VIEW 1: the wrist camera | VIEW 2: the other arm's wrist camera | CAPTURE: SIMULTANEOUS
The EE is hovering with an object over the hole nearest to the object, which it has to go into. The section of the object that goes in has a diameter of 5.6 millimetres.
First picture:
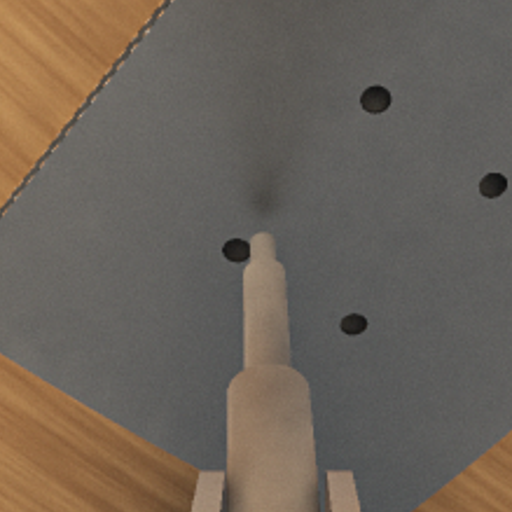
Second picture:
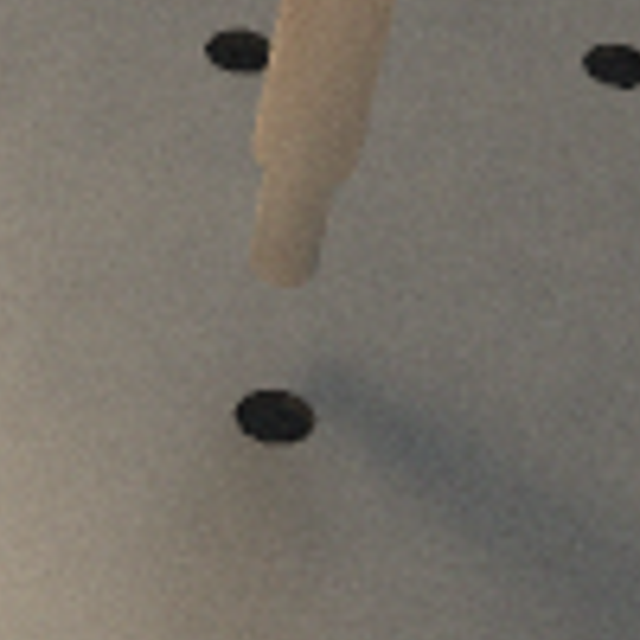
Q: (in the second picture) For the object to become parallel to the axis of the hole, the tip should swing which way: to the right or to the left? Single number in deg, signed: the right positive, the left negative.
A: 2

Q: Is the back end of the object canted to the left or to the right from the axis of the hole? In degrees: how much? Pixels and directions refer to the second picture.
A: 2° right

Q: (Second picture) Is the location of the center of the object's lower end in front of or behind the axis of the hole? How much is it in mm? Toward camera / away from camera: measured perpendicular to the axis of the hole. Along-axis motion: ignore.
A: 9 mm behind
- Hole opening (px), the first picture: [237, 250]
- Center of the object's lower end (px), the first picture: [263, 242]
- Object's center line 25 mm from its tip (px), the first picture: [265, 317]
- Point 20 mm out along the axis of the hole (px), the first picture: [233, 304]
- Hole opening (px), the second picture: [275, 417]
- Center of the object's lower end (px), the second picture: [282, 264]
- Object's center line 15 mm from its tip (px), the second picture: [314, 112]
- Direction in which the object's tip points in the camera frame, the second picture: [-0.10, 0.64, 0.76]
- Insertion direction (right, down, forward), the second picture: [-0.05, 0.64, 0.76]
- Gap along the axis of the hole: 8 mm
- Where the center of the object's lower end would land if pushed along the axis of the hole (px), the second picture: [270, 338]
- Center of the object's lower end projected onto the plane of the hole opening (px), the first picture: [263, 223]

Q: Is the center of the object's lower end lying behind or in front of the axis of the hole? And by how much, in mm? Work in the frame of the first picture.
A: 7 mm in front
